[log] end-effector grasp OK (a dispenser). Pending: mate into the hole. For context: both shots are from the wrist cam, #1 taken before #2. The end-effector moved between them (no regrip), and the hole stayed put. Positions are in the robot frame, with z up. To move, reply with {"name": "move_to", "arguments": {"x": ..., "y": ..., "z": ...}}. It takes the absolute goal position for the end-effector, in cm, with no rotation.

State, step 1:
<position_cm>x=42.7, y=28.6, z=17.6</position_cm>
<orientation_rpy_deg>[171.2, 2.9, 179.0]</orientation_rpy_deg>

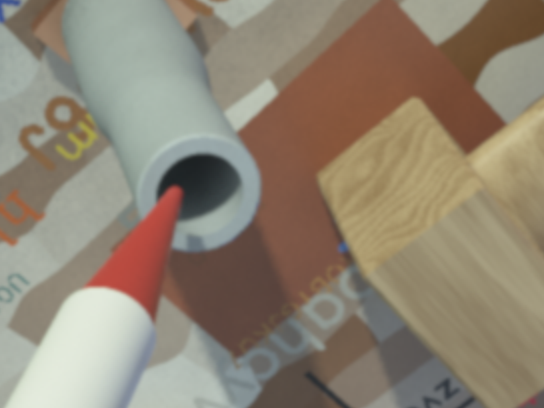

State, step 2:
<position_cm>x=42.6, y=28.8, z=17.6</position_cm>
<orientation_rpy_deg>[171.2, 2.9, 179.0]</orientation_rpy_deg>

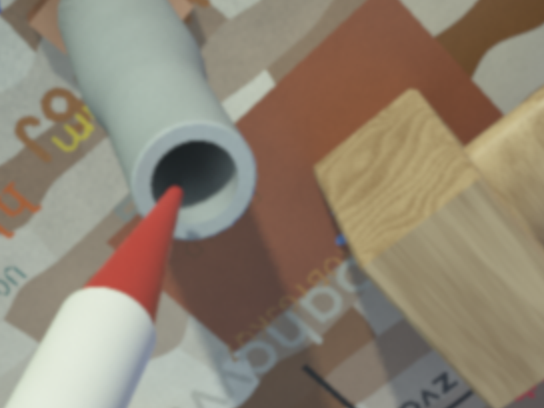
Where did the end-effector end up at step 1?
x=42.7, y=28.6, z=17.6
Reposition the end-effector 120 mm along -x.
{"name": "move_to", "arguments": {"x": 30.6, "y": 28.8, "z": 17.6}}
